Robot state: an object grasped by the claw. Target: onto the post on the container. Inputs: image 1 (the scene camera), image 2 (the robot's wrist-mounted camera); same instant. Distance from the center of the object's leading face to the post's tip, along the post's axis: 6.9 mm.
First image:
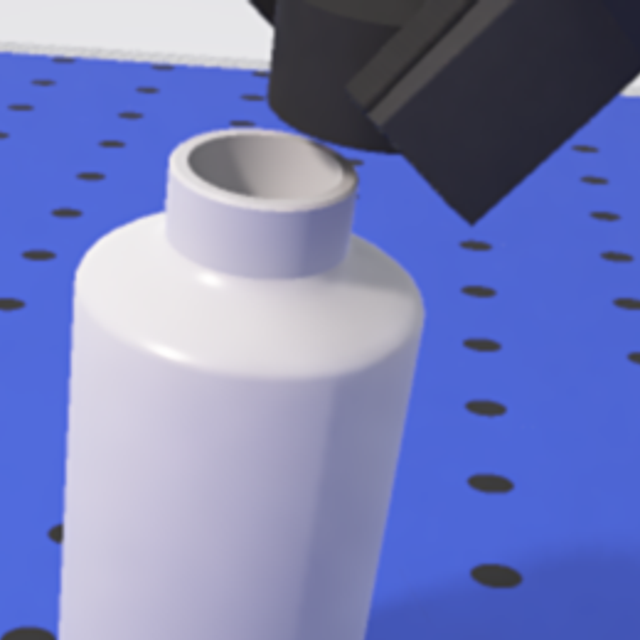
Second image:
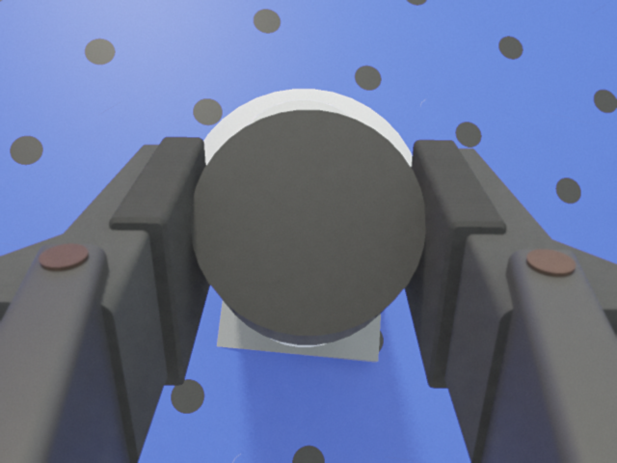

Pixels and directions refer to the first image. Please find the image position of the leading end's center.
(381, 110)
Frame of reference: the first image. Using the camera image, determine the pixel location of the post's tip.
(264, 165)
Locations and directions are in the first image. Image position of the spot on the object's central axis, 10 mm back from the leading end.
(391, 41)
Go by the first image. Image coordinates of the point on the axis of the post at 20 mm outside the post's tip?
(281, 26)
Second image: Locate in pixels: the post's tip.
(303, 163)
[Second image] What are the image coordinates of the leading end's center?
(307, 246)
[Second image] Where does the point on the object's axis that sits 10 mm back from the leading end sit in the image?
(307, 230)
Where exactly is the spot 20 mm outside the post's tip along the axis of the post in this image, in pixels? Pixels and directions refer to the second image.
(302, 116)
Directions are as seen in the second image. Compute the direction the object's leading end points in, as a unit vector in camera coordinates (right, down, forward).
[-0.02, 0.26, 0.97]
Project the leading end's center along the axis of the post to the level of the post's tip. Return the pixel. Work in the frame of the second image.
(306, 254)
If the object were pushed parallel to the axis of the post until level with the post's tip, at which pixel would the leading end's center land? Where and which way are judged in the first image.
(373, 155)
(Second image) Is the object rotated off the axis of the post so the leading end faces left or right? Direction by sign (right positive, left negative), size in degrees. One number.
-1
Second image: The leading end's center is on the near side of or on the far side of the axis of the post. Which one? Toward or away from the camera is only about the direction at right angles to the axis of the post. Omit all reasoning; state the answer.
Near side
